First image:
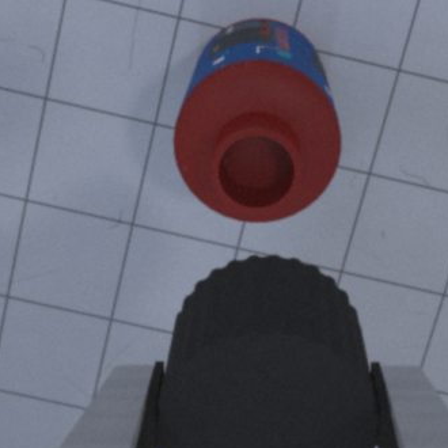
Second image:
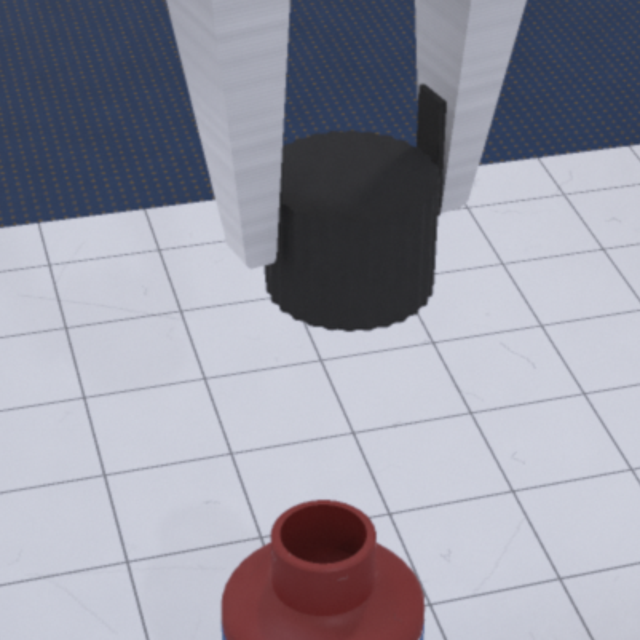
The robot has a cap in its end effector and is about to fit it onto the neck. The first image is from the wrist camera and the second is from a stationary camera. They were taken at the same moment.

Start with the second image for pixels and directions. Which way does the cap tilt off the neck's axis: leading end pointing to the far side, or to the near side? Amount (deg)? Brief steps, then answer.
Leading end at (349, 282)
10 mm back along its center line: (350, 229)
If it were straight, that would be at (350, 229)
The difference has a component of 0.0 px to the far side
At about 3.44 px/mm, that's 0.0 / 3.44 = 0.0 mm
Its back end leans asin(0.0 / 10) = 0° that way
=> 0°
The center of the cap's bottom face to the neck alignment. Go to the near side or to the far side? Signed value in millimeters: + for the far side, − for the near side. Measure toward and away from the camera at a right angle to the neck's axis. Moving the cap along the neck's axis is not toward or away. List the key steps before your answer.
The second image: leading end at (349, 282), neck at (323, 533)
The first image: leading end at (267, 341), neck at (256, 172)
Let g be the gap along the axis, d the offset away from the second image's camera, and s the offset to the right in the second image
s ≈ 4.1 mm
In the second image it looks 40.6 mm out along the axis: 0.73 g + 0.68 d - 0.01 s = 40.6
In the first image it looks 24.2 mm out along the axis: 0.35 g - 0.83 d + 0.43 s = 24.2
Solving: g = 58.1 mm, d = -2.6 mm
=> 2.6
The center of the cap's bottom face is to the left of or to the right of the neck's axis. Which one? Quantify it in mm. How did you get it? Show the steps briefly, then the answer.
Leading end at (349, 282), neck at (323, 533)
Gap along the axis ≈ 57.8 mm
Pushed straight on, it lands at (345, 542)
Its miss has a component of 22.3 px right
Scale that way ≈ 5.42 px/mm
Offset = 22.3 / 5.42 = 4.1 mm
=> right, 4.1 mm
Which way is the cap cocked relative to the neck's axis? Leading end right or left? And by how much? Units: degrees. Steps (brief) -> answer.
Leading end at (349, 282)
10 mm back along its center line: (350, 229)
If it were straight, that would be at (350, 229)
The difference has a component of 0.0 px left
At about 6.34 px/mm, that's 0.0 / 6.34 = 0.0 mm
Its back end leans asin(0.0 / 10) = 0° that way
=> 0°
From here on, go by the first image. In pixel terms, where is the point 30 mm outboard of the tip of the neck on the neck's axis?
(253, 232)
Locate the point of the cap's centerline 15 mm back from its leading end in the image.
(267, 407)
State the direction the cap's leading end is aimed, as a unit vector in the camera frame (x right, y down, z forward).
[0.00, -0.21, 0.98]
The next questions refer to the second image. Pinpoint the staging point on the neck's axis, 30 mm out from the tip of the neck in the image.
(323, 407)
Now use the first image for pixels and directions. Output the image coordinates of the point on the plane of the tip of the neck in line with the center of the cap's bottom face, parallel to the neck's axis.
(267, 190)
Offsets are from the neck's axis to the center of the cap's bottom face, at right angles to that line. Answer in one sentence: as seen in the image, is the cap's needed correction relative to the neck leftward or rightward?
Its needed correction is leftward.
